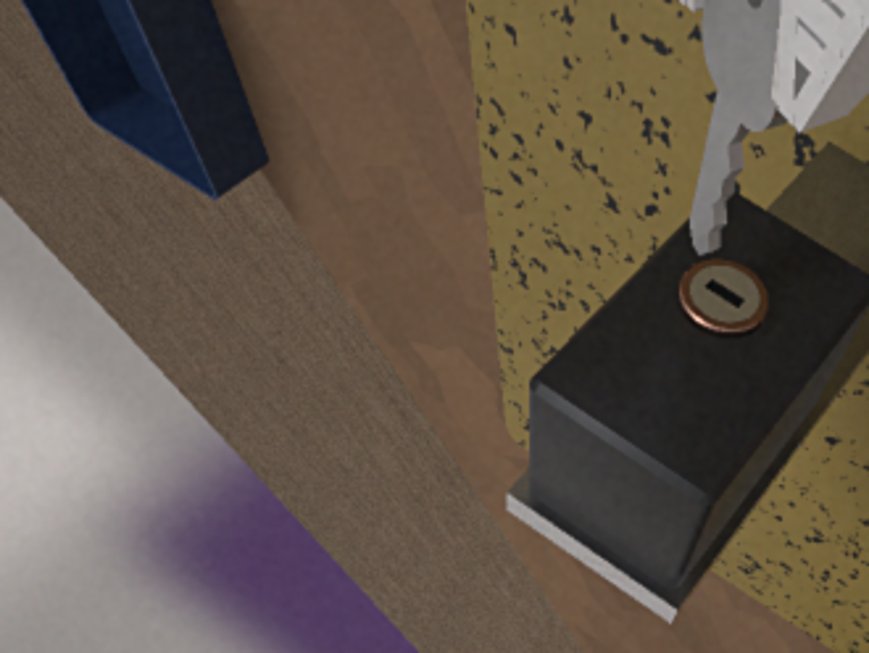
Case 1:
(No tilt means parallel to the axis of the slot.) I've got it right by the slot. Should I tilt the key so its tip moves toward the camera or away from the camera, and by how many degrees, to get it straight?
Tip toward the camera, 2.3°

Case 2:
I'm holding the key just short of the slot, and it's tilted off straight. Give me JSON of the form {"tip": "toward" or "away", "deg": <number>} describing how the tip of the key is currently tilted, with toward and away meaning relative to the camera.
{"tip": "away", "deg": 2.3}

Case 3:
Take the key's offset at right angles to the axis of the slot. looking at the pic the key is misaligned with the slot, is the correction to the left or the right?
to the right

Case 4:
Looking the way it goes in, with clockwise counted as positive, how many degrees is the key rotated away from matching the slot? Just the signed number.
+28.1

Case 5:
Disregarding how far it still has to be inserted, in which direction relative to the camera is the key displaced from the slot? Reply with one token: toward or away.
toward
